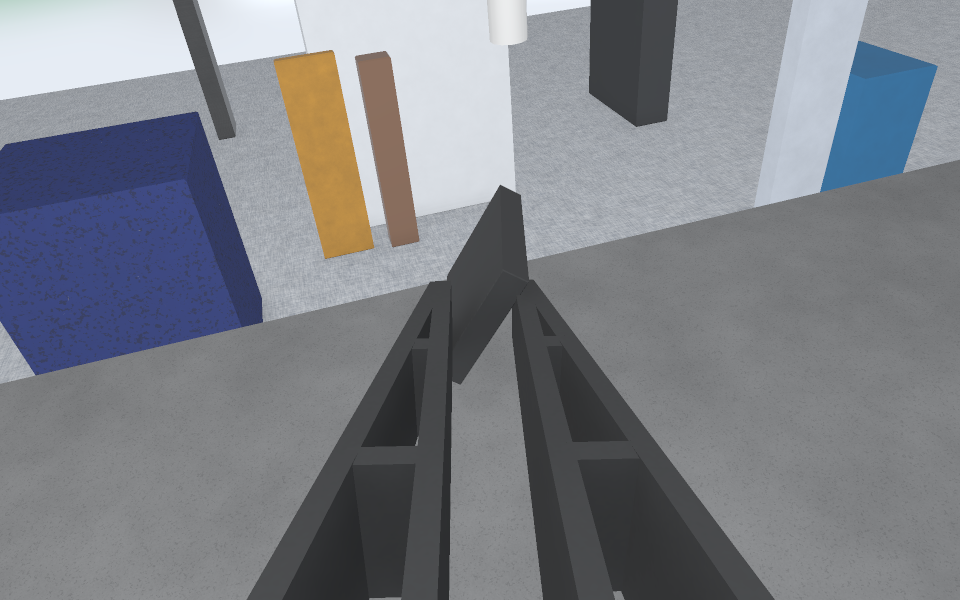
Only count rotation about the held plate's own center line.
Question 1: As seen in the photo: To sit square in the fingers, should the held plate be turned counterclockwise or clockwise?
counterclockwise
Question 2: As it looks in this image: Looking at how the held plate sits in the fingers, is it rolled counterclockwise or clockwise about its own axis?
clockwise
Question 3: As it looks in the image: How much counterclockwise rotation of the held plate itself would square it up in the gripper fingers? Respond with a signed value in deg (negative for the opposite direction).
28
